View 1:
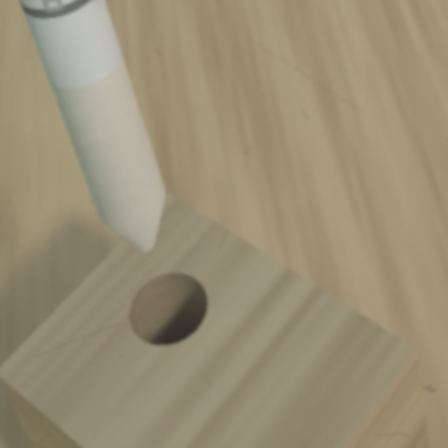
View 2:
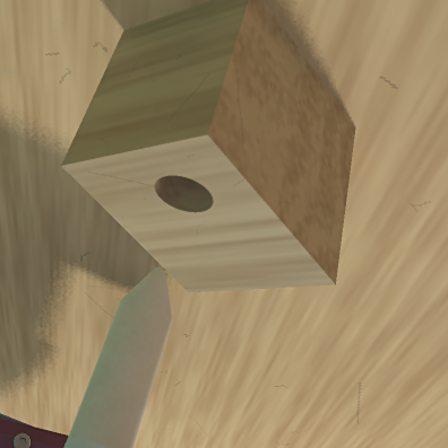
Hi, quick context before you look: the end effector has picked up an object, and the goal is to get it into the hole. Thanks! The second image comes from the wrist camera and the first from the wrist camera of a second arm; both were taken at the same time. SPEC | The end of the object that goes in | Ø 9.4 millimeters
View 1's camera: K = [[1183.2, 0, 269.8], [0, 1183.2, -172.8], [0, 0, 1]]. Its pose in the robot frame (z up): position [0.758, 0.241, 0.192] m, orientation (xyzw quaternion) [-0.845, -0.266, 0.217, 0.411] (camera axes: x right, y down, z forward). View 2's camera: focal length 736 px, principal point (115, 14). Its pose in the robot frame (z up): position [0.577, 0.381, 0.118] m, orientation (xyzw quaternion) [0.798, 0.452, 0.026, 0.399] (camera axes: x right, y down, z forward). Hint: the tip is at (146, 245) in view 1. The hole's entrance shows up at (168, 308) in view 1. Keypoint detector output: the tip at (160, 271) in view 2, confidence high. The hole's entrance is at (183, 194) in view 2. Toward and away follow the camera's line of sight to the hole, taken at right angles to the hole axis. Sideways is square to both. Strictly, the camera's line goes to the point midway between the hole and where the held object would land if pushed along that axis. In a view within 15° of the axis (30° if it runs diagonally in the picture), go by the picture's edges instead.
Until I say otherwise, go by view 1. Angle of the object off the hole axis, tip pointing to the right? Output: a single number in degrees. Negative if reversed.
0
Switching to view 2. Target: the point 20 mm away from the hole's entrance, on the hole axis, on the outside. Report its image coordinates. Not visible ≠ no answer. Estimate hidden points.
(153, 289)
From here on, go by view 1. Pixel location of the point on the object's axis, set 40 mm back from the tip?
(66, 12)
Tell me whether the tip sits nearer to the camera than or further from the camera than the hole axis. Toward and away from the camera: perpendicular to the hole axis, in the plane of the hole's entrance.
nearer
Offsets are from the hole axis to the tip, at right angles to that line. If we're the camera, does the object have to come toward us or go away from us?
away from us
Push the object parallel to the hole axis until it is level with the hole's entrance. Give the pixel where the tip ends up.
(169, 313)
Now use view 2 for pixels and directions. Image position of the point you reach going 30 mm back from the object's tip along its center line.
(101, 441)
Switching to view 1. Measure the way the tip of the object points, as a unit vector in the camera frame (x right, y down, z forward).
[0.19, 0.86, 0.47]
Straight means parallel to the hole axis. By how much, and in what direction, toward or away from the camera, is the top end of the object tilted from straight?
7° away from the camera
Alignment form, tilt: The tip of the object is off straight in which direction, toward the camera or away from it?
The tip is off straight by 7° toward the camera.
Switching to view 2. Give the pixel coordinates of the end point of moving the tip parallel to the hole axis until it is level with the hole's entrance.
(183, 196)
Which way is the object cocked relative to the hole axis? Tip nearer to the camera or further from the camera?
further
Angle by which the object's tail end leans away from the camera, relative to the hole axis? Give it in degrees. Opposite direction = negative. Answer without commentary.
-7
